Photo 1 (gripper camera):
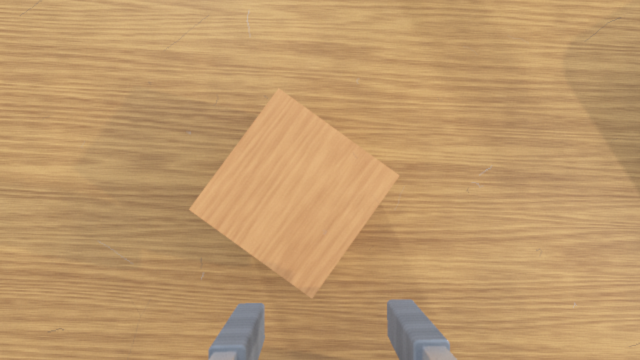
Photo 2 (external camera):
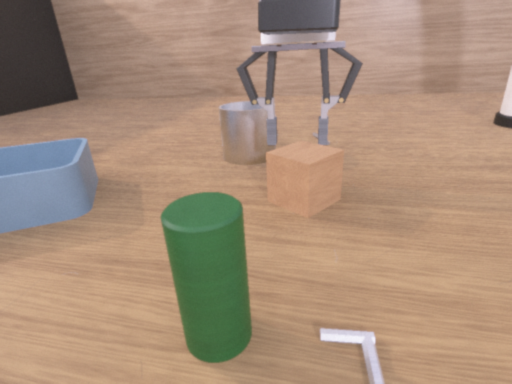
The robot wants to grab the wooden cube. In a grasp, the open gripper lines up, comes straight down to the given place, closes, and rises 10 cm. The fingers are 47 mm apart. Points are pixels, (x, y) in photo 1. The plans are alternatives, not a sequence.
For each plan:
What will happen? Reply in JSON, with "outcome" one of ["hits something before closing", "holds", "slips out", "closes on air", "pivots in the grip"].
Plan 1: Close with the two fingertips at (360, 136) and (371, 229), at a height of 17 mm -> {"outcome": "slips out"}
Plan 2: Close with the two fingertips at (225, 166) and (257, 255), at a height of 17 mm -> {"outcome": "slips out"}
